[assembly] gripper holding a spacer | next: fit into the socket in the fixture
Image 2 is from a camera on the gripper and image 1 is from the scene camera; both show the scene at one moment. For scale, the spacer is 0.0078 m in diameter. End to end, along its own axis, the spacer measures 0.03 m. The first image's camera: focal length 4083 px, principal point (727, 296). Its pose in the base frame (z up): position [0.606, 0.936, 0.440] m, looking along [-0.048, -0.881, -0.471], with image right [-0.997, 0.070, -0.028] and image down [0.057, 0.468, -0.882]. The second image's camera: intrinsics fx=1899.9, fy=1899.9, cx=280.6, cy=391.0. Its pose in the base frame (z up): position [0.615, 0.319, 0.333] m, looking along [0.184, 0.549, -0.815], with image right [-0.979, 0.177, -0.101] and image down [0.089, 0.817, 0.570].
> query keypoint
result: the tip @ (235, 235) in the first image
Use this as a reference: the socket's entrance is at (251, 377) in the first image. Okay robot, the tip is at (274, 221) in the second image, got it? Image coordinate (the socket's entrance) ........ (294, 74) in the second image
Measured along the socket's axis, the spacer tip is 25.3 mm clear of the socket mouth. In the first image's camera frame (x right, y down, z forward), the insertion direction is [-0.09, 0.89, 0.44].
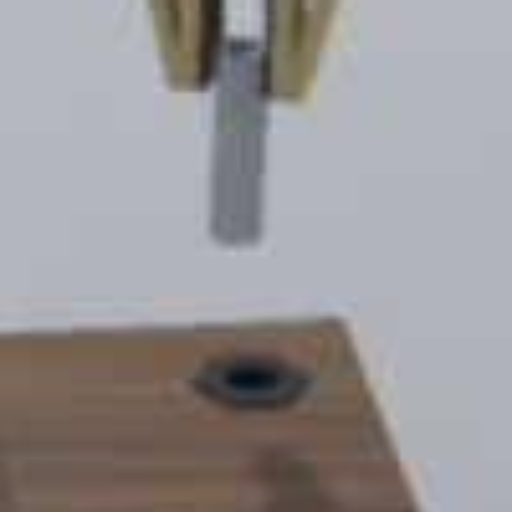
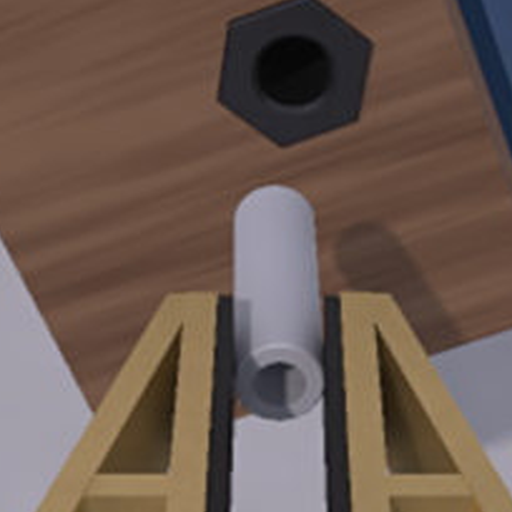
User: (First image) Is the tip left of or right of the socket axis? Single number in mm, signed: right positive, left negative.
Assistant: -3.1
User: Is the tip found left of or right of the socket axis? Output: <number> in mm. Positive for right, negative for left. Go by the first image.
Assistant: -3.1
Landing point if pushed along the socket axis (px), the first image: (229, 389)
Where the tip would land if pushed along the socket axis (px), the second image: (273, 114)
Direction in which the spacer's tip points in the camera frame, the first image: [-0.09, 0.89, 0.44]
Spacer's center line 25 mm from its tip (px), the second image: (278, 355)
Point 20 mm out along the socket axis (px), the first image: (256, 256)
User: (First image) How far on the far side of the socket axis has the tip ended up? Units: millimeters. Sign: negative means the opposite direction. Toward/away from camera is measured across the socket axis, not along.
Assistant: -4.1
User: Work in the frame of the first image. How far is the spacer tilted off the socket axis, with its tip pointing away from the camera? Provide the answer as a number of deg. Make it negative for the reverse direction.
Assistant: 0
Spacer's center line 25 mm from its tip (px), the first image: (242, 76)
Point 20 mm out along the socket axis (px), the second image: (297, 155)
